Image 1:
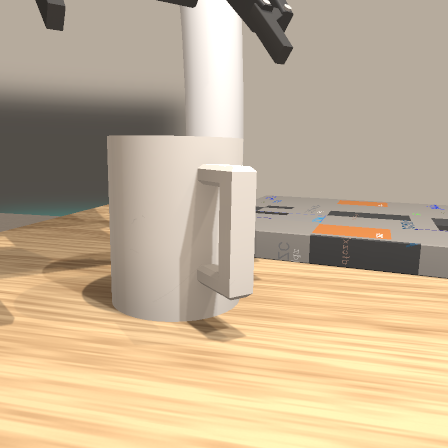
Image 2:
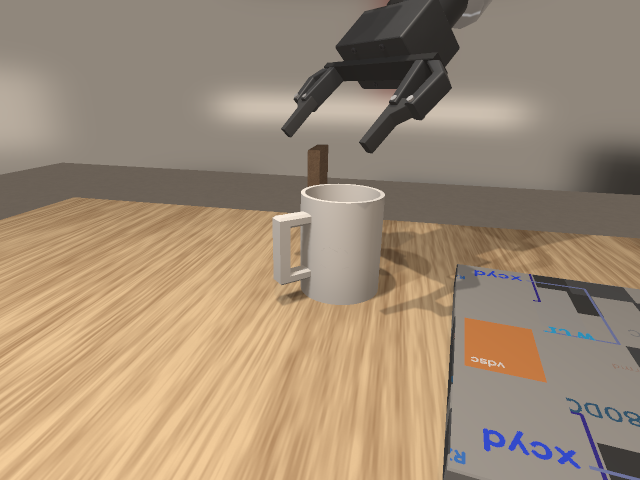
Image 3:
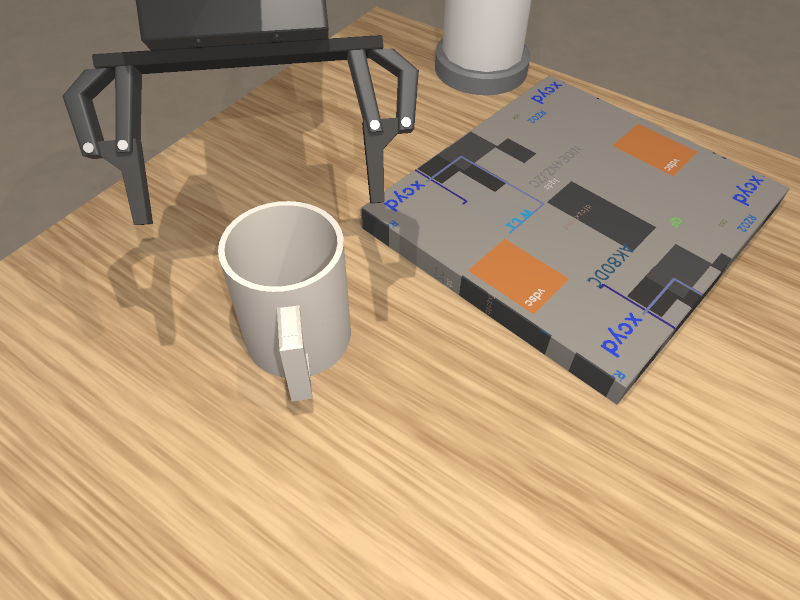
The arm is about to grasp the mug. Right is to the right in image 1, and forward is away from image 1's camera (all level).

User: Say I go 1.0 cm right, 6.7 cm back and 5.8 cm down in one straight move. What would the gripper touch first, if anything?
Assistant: Nothing
